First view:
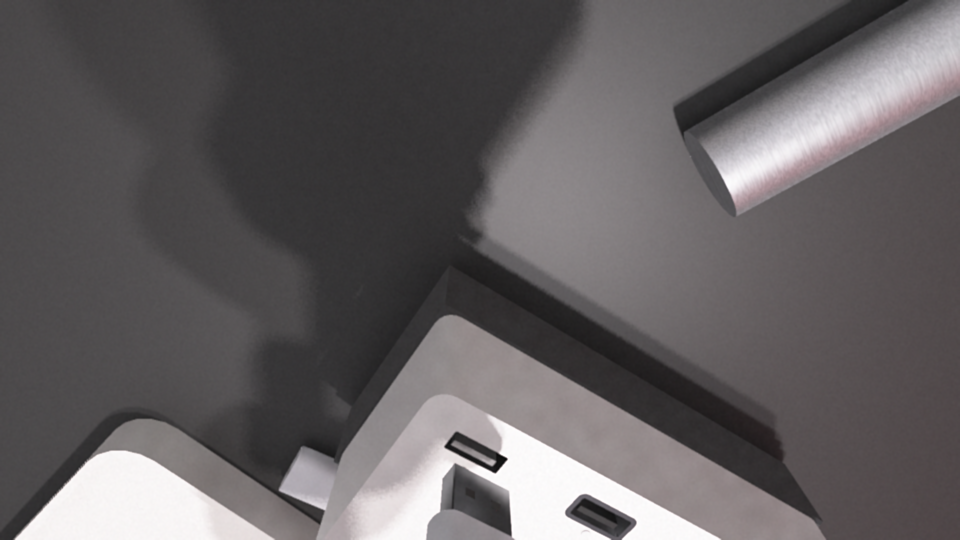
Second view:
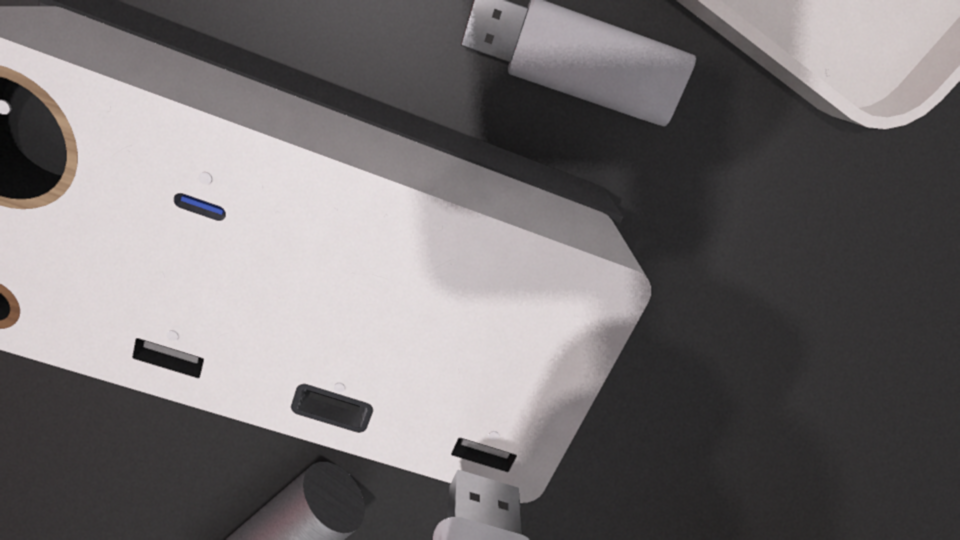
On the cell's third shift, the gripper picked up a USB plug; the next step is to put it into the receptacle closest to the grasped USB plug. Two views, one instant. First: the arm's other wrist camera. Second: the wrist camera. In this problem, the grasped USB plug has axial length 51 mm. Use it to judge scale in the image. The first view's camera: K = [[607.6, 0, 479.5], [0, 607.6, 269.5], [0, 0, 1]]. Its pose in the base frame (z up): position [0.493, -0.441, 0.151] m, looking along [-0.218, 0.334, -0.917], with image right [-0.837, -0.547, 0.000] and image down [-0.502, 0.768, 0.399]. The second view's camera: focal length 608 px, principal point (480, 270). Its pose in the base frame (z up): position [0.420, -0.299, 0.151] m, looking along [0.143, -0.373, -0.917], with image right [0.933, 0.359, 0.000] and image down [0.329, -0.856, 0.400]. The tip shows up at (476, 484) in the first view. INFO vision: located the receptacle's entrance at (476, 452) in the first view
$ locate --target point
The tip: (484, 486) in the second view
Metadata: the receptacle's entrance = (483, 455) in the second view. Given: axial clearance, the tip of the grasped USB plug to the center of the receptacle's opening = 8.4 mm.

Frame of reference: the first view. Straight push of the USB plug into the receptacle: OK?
Yes. It's lined up and straight, so guide it straight in.
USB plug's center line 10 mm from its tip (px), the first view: (475, 527)
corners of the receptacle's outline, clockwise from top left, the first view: (456, 430), (509, 458), (495, 474), (443, 447)
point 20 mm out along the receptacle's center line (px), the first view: (475, 535)
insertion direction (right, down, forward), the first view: [0.00, -0.40, 0.92]
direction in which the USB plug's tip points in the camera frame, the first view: [0.00, -0.40, 0.92]
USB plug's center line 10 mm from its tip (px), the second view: (484, 530)
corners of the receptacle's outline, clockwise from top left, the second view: (458, 436), (517, 454), (508, 472), (450, 455)
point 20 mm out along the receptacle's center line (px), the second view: (484, 537)
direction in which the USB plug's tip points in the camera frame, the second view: [0.00, -0.40, 0.92]
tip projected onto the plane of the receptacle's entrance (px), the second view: (483, 455)
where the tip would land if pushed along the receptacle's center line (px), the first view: (476, 452)
